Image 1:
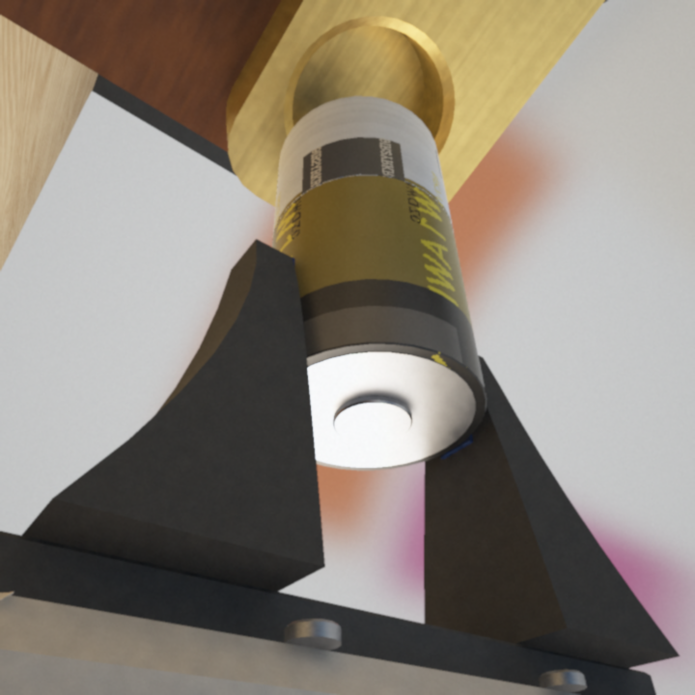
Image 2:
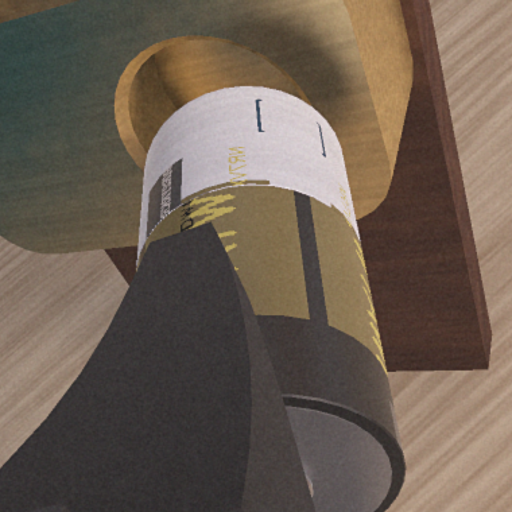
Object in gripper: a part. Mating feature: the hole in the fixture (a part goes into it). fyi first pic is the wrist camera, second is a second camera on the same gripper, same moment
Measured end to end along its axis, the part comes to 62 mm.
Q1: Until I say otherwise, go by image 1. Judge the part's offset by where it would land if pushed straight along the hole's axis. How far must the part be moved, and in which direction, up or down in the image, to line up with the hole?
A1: 7.7 mm up
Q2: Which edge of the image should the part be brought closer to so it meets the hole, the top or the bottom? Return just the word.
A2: top
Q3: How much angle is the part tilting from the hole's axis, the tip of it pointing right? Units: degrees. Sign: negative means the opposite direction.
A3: 8
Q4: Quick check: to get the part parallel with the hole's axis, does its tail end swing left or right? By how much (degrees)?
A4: 8° right
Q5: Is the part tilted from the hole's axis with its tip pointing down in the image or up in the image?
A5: up
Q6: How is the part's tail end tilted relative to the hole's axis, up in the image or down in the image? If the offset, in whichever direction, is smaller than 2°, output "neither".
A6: down
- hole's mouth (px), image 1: [370, 114]
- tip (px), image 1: [358, 170]
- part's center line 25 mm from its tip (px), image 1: [363, 251]
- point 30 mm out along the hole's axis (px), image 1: [405, 156]
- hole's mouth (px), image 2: [215, 134]
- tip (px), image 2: [244, 179]
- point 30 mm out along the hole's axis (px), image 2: [167, 257]
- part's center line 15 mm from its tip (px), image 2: [247, 237]
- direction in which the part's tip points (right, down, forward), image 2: [-0.02, -0.77, 0.64]
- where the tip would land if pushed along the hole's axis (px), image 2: [263, 125]
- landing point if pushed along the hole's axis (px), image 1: [347, 150]
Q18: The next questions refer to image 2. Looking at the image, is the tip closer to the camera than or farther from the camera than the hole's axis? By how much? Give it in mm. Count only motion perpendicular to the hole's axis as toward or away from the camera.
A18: 5.9 mm closer
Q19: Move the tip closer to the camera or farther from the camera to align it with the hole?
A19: farther
